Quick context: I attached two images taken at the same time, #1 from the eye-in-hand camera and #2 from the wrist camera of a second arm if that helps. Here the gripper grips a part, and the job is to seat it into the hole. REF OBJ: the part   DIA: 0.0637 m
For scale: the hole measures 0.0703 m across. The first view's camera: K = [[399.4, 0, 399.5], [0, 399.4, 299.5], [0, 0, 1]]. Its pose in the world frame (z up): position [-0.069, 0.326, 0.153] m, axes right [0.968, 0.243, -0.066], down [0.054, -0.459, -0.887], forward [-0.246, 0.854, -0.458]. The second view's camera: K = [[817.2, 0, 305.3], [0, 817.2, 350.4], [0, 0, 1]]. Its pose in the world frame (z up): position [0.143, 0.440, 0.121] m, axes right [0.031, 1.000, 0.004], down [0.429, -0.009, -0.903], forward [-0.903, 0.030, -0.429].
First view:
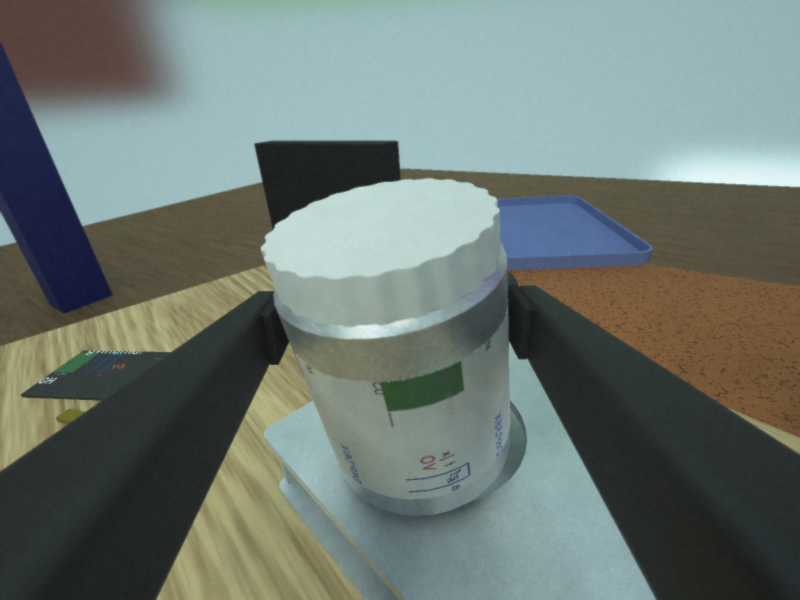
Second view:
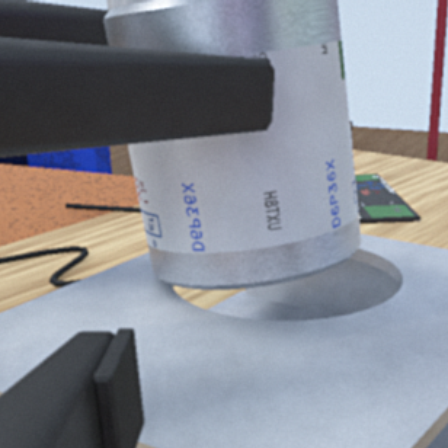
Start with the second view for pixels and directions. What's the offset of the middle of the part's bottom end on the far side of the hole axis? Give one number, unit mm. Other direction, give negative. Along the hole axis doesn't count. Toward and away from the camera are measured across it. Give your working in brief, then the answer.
The second view: lower end at (257, 258), hole at (287, 275)
The first view: lower end at (422, 433), hole at (434, 425)
Let g be the gap along the axis, d the offset away from the second view's camera, and s the offset to the right in the second view
s ≈ -9.0 mm
In the second view it looks 5.0 mm out along the axis: 0.94 g + 0.34 d + 0.01 s = 5.0
In the first view it looks -4.6 mm across the axis (right is positive): -0.98 d + 0.19 s = -4.6
Solving: g = 4.3 mm, d = 2.9 mm
Answer: +2.9
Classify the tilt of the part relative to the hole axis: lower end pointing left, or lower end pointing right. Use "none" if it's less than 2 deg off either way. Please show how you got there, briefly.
Lower end at (257, 258)
50 mm back along its center line: (233, 88)
If it were straight, that would be at (254, 88)
The difference has a component of 21.5 px left
At about 3.56 px/mm, that's 21.5 / 3.56 = 6.0 mm
Its tail end leans asin(6.0 / 50) = 7° that way, so its lower end points right
Answer: Right
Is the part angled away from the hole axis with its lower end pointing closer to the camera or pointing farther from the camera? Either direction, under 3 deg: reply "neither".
Closer
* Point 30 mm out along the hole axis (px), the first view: (432, 363)
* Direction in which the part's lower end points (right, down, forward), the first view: [0.16, 0.83, 0.54]
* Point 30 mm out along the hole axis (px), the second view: (287, 177)
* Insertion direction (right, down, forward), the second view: [0.00, 0.90, 0.43]
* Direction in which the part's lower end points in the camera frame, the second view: [0.12, 0.92, 0.37]
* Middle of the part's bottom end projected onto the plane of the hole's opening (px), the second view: (258, 272)
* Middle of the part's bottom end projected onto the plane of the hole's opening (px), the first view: (422, 441)
